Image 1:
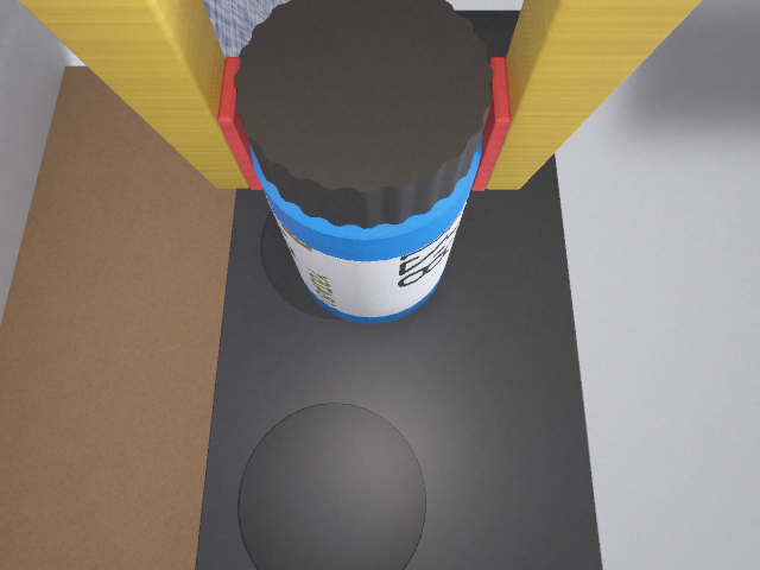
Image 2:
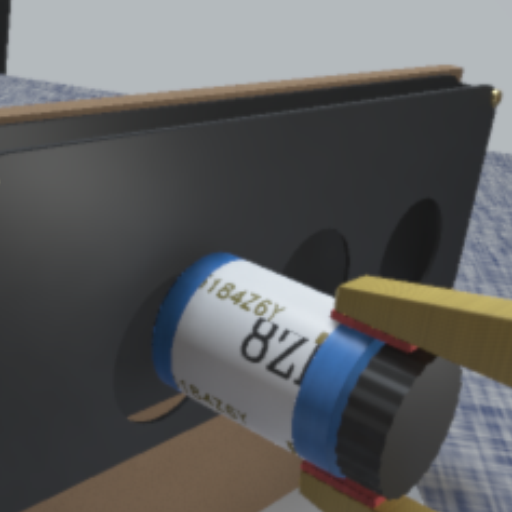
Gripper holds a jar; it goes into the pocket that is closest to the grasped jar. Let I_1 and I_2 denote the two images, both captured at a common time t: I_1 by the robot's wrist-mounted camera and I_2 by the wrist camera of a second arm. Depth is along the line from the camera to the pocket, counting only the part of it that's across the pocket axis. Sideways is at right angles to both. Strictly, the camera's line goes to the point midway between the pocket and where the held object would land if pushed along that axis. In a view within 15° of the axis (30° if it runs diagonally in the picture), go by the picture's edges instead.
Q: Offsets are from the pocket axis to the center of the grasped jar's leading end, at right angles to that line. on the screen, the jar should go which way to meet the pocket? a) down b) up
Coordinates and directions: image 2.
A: a

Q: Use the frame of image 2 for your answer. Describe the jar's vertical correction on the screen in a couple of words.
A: Move it down
